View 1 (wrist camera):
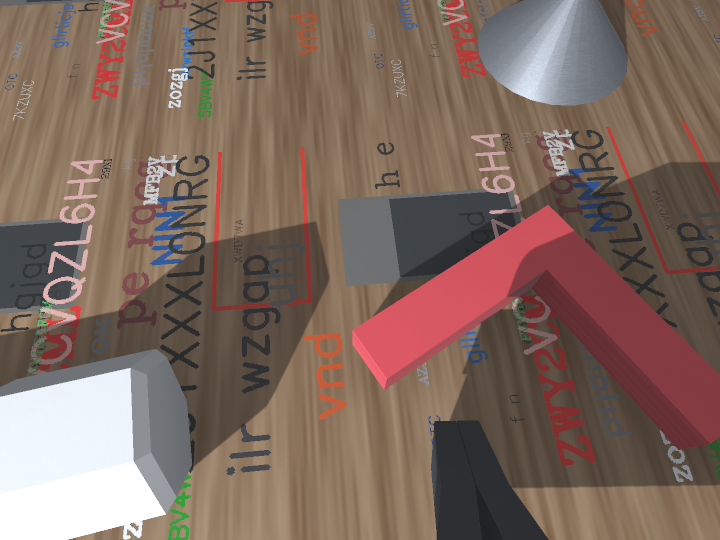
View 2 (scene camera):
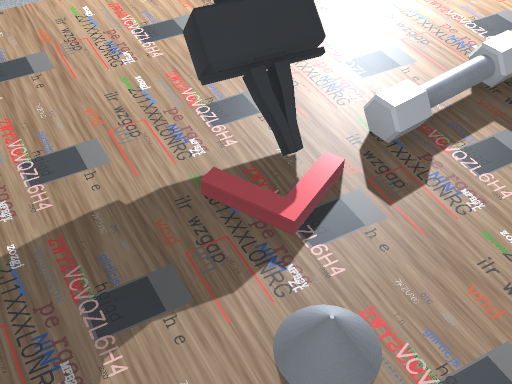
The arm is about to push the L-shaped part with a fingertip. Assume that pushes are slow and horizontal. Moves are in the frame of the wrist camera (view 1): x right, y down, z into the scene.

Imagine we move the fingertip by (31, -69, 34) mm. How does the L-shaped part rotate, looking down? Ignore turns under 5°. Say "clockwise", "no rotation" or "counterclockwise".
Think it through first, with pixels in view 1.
The push goes from (454, 444) to (519, 226).
In view 1, it goes mostly up.
The center of mass is at (539, 314).
The push's line passes left of the center of mass.
Pushing up, left of the center of mass, turns it clockwise.
Answer: clockwise
